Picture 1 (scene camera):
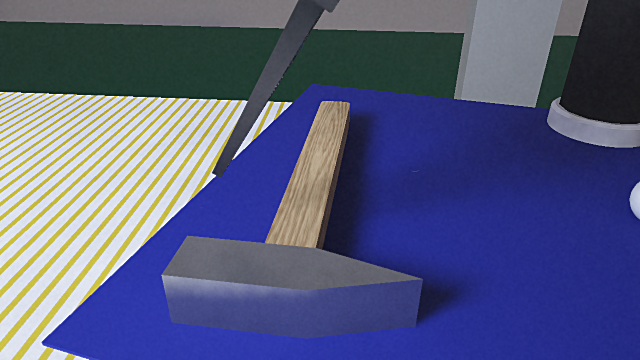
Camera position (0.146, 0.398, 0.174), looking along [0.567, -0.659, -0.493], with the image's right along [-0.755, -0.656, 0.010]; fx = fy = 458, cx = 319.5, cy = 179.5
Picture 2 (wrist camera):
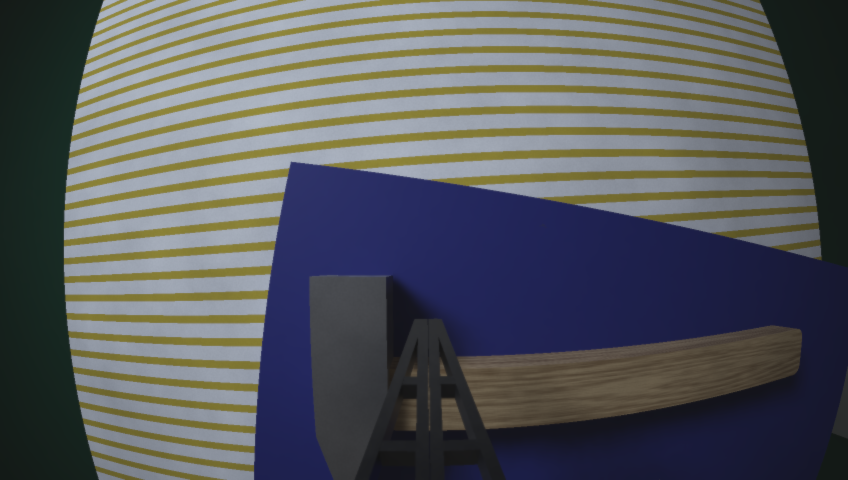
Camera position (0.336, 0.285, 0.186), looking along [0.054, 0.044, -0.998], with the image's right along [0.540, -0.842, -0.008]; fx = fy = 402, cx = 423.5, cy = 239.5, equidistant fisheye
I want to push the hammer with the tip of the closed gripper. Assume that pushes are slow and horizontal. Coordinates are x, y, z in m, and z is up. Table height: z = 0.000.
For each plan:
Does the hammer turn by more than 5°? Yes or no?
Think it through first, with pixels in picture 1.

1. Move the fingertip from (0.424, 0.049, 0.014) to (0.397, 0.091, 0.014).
Center of mass: (279, 268)
Path: (337, 100) to (331, 119)
Looking along the push, its line passes 0.002 m left of the center of mass.
That leaves almost no lever to turn it.
Answer: No
